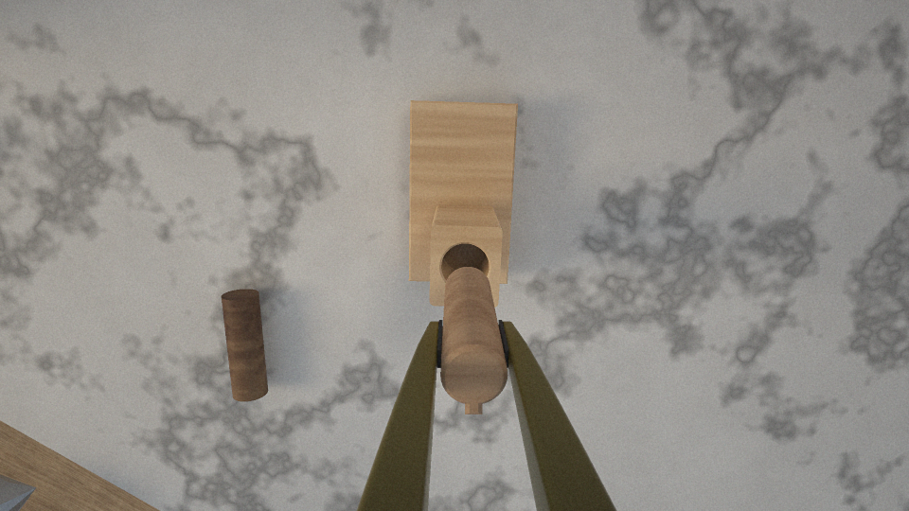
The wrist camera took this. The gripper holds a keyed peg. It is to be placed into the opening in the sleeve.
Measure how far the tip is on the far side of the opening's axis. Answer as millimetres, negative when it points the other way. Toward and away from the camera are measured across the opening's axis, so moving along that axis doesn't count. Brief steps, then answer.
Tip at [467, 287], opening at [465, 267]
Gap along the axis ≈ 15.0 mm
Pushed straight in, it lands at [466, 275]
Its miss has a component of 8.0 px away from the camera
Scale that way ≈ 2.48 px/mm
Offset = 8.0 / 2.48 = 3.2 mm
=> 3.2
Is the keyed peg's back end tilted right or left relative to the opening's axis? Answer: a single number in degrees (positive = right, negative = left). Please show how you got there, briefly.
Tip at [467, 287]
50 mm back along its center line: [472, 348]
If it were straight, that would be at [470, 345]
The difference has a component of 1.2 px right
At about 3.73 px/mm, that's 1.2 / 3.73 = 0.3 mm
Its back end leans asin(0.3 / 50) = 0° that way
=> 0
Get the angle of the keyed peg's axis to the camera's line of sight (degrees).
19°
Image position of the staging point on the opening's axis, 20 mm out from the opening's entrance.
[466, 283]
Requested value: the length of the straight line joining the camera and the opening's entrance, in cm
20.2 cm
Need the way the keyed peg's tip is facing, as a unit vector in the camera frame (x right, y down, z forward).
[0.00, -0.27, 0.96]
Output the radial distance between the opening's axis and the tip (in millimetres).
3.3 mm
